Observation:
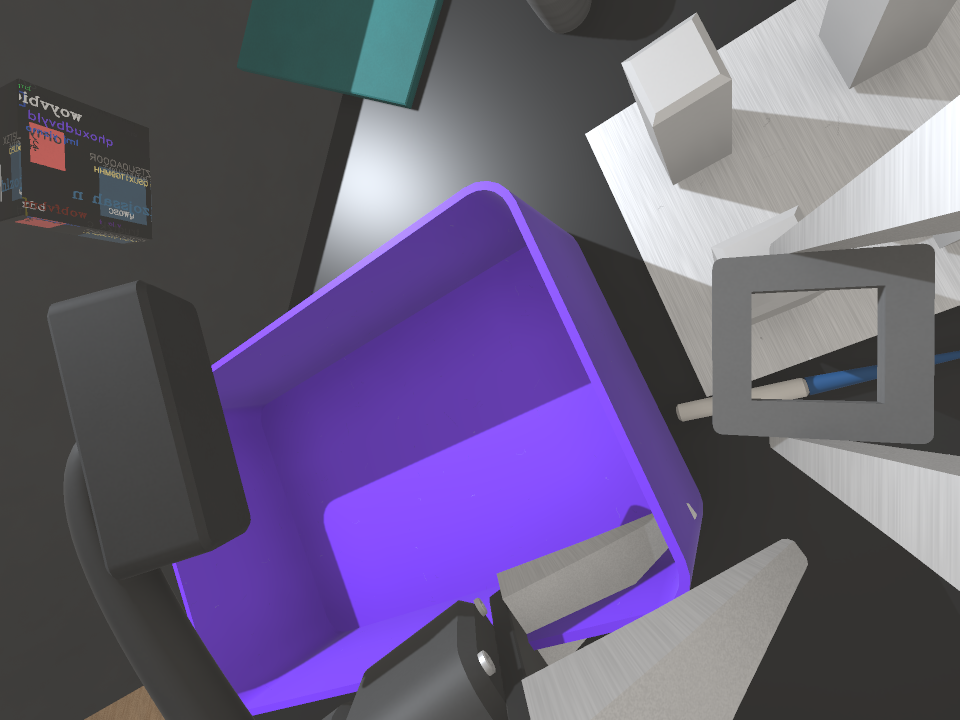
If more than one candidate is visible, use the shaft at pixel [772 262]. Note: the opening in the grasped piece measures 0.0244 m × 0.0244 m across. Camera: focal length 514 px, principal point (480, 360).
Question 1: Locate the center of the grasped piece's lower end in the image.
(810, 345)
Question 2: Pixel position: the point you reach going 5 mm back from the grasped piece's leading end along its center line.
(815, 345)
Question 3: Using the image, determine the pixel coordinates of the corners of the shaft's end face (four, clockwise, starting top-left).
(722, 248), (794, 214), (827, 277), (752, 309)
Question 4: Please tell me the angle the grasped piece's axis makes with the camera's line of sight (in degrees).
10
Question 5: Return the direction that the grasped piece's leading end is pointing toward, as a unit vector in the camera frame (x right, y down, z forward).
[0.39, -0.02, 0.92]
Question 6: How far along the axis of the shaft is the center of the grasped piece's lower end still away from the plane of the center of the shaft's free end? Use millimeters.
Unclear from nearly end-on: roughly 0 to 14 mm. A side view would settle it.
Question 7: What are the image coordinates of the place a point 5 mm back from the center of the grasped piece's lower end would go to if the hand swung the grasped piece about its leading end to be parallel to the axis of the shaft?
(814, 345)
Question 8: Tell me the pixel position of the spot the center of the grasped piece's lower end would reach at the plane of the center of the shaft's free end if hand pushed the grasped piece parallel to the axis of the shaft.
(807, 345)
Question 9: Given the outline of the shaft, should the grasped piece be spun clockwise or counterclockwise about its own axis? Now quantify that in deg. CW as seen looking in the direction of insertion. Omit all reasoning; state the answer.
23 degrees counterclockwise
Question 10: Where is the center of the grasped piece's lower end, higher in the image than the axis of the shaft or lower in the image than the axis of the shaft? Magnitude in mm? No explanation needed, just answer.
19.8 mm lower
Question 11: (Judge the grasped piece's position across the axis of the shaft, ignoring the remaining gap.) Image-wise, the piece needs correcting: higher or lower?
Higher
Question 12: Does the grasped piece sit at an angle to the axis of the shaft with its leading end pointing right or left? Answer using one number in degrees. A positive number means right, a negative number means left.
-3
